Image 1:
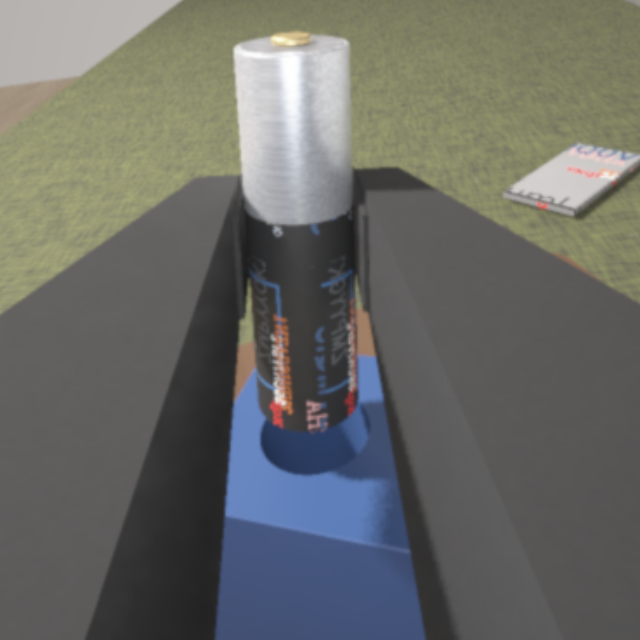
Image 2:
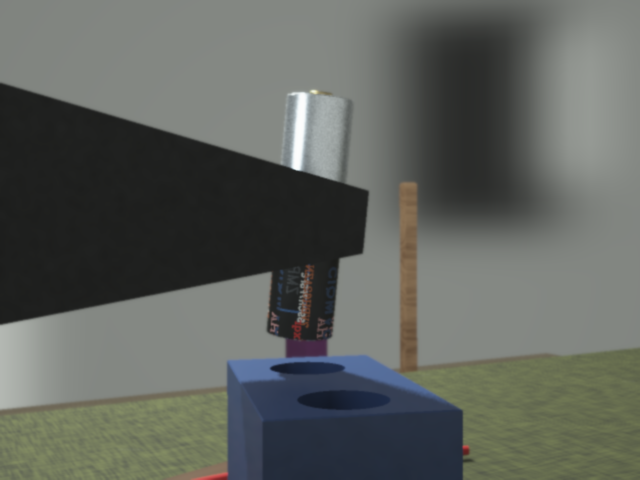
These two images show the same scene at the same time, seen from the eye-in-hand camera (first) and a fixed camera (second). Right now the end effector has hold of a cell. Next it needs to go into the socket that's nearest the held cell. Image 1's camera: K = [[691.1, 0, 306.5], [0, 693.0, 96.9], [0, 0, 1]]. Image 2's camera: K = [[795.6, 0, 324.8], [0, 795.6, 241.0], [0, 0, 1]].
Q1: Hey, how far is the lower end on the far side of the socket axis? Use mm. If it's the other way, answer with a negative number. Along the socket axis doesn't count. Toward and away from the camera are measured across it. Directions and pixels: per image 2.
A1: -2

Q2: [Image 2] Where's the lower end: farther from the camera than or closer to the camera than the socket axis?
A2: closer

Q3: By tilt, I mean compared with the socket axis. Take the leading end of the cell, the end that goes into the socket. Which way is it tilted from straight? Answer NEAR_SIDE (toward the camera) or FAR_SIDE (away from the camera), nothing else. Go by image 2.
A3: FAR_SIDE

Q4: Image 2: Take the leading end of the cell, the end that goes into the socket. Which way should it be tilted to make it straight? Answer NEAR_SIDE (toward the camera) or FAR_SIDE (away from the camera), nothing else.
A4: NEAR_SIDE

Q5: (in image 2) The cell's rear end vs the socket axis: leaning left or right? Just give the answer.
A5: right
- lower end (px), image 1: (308, 397)
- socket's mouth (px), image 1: (314, 429)
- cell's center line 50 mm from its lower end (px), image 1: (295, 134)
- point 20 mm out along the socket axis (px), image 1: (298, 340)
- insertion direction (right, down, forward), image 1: [0.15, 0.95, 0.29]
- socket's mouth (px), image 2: (307, 367)
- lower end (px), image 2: (299, 334)
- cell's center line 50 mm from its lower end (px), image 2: (315, 153)
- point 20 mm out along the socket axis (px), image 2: (307, 296)
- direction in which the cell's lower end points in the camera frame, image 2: [-0.09, 0.99, 0.08]
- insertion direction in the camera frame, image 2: [0.00, 1.00, 0.01]
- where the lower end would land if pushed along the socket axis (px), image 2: (299, 368)
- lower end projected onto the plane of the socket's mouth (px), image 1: (315, 440)

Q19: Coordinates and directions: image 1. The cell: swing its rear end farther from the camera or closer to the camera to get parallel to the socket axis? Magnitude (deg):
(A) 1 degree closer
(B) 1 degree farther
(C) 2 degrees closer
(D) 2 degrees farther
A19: C

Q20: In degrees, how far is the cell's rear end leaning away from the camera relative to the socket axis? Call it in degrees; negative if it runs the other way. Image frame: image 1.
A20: 2
